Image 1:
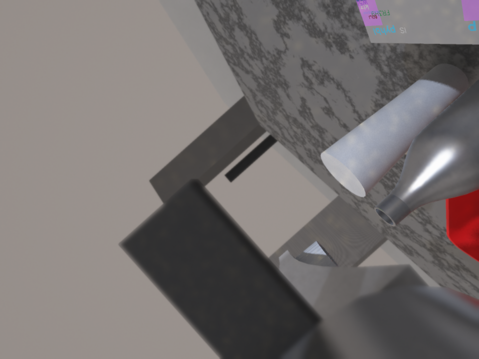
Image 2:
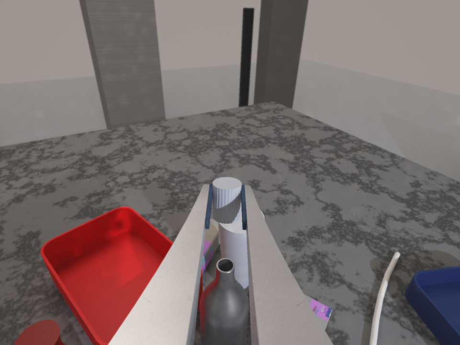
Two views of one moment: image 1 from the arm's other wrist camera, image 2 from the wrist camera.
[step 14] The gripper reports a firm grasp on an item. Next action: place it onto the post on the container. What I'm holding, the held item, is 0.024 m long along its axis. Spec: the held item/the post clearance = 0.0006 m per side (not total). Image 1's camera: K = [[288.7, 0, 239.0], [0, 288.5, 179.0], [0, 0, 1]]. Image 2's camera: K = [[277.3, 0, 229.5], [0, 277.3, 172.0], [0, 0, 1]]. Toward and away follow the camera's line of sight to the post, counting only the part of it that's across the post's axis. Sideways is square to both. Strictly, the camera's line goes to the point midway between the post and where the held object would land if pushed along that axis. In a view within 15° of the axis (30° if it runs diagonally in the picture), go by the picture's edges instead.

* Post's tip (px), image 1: [384, 216]
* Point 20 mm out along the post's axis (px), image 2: [226, 243]
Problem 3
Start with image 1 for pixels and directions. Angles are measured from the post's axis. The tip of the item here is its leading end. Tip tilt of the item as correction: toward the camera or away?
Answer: As correction, the tip should be tilted 7° away from the camera.
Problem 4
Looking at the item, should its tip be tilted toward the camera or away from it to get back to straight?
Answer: away
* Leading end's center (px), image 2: [226, 216]
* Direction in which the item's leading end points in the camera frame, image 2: [-0.03, 0.92, 0.40]
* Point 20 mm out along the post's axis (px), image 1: [353, 244]
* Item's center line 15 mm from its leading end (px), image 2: [226, 195]
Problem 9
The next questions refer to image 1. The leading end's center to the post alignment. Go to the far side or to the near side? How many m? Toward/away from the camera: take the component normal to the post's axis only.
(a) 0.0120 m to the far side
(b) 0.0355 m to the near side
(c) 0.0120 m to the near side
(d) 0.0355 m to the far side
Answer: c
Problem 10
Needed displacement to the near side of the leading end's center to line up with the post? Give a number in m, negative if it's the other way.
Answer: 0.0120
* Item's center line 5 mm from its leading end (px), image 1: [320, 260]
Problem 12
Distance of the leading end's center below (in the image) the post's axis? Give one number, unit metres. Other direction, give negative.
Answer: -0.0045
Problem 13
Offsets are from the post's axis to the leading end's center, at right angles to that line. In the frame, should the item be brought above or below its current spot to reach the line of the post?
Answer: Below
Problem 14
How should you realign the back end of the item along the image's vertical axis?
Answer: Tilt it down
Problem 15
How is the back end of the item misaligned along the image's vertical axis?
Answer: Tilted up
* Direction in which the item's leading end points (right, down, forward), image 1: [0.74, -0.66, -0.14]
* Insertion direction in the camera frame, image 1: [0.75, -0.67, 0.00]
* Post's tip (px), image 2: [225, 265]
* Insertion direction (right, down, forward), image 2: [-0.03, 0.85, 0.52]
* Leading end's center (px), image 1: [328, 254]
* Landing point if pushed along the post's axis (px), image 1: [372, 214]
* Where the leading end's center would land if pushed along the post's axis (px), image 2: [225, 250]
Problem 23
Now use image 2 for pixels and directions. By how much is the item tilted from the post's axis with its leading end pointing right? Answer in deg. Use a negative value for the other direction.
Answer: 0
